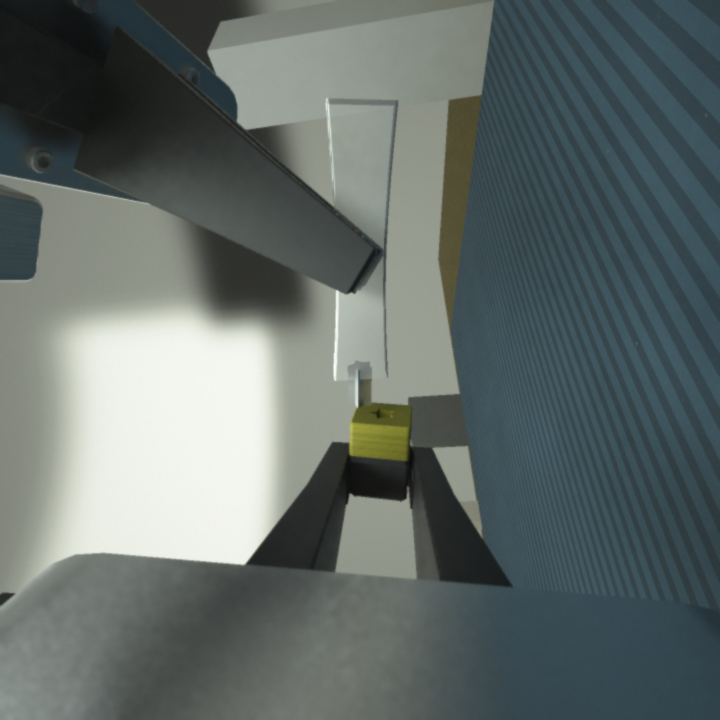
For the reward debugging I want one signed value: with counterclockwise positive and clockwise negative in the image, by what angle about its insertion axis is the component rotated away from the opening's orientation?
15°
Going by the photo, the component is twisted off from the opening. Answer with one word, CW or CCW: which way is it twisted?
CCW
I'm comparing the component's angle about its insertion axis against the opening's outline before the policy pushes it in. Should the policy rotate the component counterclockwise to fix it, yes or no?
No.
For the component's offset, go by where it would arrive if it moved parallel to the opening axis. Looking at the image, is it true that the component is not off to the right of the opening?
Yes
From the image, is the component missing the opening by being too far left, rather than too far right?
Yes
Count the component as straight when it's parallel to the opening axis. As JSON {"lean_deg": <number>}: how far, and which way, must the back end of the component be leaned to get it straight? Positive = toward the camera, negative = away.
{"lean_deg": -9}
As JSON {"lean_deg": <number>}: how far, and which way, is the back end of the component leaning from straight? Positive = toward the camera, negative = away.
{"lean_deg": 9}
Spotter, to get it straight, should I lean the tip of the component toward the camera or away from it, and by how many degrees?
Toward the camera, 9°
